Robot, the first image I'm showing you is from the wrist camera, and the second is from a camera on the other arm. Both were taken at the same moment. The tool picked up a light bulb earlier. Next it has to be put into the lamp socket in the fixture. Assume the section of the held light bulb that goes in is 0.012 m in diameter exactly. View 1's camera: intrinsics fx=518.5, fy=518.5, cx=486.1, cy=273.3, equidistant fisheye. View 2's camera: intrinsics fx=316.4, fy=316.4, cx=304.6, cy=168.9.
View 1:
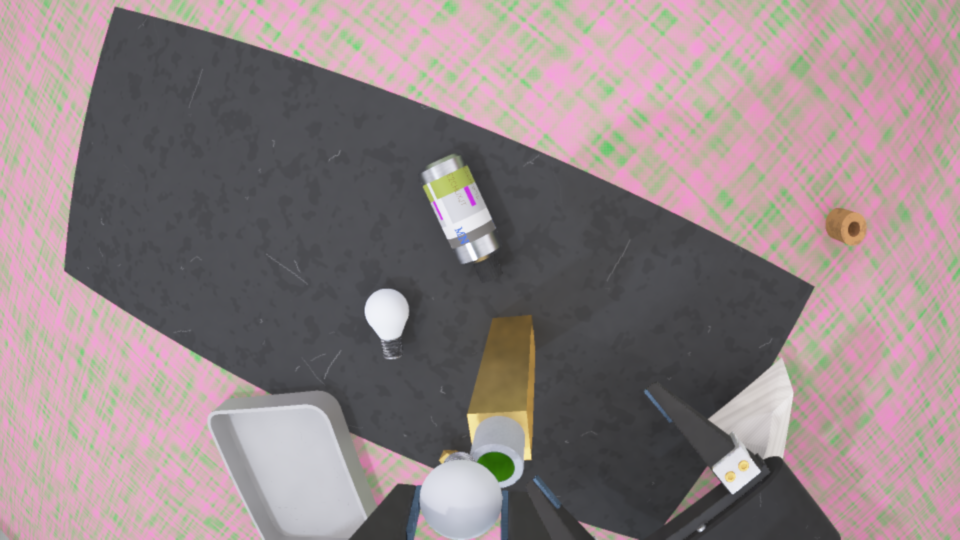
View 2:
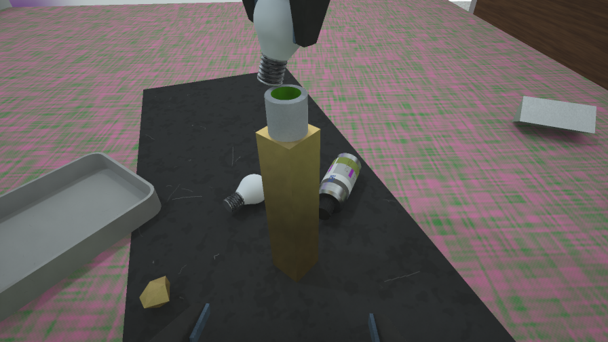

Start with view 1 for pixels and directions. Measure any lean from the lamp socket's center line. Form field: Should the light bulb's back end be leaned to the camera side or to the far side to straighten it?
The back end should be leaned 16° to the far side.

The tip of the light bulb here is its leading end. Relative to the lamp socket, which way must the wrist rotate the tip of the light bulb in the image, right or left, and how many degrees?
Right, 7 degrees

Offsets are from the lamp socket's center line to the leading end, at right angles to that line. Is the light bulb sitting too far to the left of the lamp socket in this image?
Yes

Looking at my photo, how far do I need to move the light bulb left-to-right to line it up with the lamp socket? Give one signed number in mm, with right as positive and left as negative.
+12 mm
